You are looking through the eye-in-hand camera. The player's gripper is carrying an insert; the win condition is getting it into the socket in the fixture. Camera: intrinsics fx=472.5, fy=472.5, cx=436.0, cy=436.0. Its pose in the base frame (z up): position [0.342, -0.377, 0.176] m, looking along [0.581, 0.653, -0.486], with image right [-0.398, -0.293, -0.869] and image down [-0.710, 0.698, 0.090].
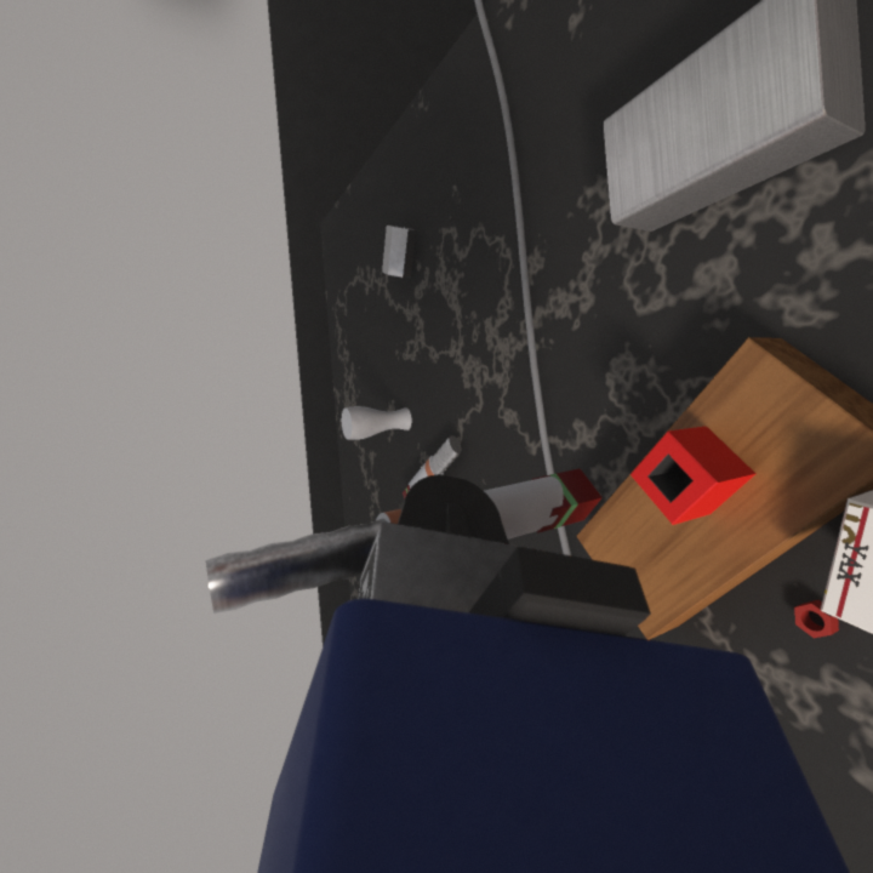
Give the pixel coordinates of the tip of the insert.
(583, 494)

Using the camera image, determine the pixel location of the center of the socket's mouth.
(669, 478)

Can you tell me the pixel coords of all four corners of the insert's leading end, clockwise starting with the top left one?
(580, 469), (602, 497), (585, 518), (565, 491)

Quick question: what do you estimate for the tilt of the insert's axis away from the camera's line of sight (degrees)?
48 degrees

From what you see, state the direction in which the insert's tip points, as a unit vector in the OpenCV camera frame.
[0.88, -0.13, 0.45]

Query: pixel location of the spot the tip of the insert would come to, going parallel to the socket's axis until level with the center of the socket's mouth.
(672, 475)

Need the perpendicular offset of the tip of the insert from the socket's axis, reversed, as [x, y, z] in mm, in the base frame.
[0.0, 1.4, 0.0]

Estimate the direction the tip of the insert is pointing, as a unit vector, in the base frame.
[0.00, -0.06, -1.00]

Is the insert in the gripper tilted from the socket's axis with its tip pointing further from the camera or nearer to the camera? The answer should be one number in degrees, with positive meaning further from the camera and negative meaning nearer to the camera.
-3

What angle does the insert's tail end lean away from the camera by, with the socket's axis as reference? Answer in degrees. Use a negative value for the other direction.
3

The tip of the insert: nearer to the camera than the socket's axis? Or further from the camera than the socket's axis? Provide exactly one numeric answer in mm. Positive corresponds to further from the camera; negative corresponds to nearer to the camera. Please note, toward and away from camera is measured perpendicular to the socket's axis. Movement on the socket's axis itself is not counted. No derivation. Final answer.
-1.2

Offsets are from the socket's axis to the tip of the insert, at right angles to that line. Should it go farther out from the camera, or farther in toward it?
Farther out from the camera, 1.2 mm.

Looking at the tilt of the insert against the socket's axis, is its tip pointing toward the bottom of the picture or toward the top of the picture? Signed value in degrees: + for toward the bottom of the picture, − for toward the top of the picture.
-2

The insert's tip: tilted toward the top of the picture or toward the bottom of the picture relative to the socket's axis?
up

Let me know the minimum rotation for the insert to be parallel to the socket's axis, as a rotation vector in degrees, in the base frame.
[3, 0, 0]
